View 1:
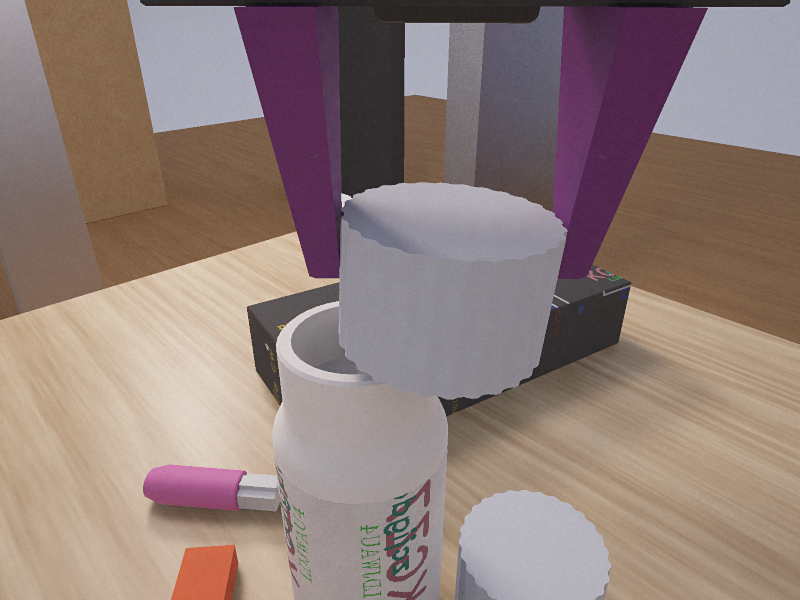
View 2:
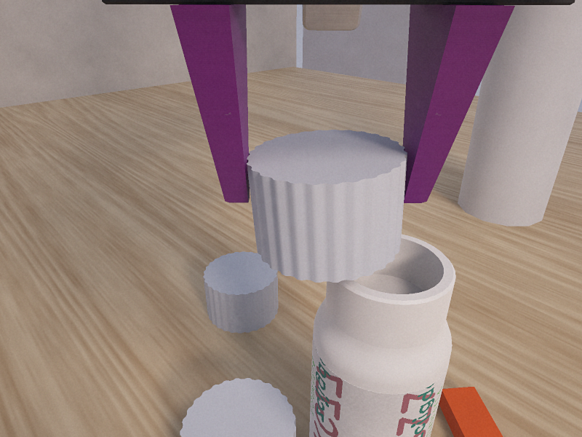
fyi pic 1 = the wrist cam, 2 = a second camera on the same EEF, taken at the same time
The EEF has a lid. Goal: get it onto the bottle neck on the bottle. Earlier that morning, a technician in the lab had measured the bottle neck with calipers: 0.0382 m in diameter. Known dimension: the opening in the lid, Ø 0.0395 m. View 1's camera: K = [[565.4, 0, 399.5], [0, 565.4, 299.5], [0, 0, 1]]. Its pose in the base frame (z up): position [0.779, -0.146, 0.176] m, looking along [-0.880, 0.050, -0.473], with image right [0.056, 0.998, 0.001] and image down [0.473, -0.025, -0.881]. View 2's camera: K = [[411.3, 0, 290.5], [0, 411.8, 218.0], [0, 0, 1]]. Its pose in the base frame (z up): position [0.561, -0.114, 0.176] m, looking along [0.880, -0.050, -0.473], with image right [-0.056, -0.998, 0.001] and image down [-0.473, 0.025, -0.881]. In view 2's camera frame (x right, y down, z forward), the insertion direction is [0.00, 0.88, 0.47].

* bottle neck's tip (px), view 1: (357, 335)
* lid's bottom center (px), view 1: (439, 336)
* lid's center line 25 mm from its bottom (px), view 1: (451, 232)
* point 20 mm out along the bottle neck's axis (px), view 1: (354, 258)
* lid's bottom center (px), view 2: (327, 239)
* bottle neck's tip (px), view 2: (390, 261)
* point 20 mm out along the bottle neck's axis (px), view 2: (398, 203)
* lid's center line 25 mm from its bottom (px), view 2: (325, 164)
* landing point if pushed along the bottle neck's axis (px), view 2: (326, 249)
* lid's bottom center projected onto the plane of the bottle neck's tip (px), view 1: (438, 351)
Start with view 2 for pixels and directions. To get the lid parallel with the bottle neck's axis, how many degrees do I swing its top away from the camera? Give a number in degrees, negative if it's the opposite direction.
1
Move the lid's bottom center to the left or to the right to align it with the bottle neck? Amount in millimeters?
right, 19.9 mm
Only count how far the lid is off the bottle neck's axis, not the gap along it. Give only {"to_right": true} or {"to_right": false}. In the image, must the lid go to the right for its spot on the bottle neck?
{"to_right": true}
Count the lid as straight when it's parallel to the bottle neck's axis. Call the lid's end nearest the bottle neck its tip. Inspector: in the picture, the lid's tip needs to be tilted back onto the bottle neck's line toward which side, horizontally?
Left
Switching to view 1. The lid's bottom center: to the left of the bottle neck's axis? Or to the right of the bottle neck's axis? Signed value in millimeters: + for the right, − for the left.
18.9
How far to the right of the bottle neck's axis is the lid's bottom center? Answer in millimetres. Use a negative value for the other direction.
18.9
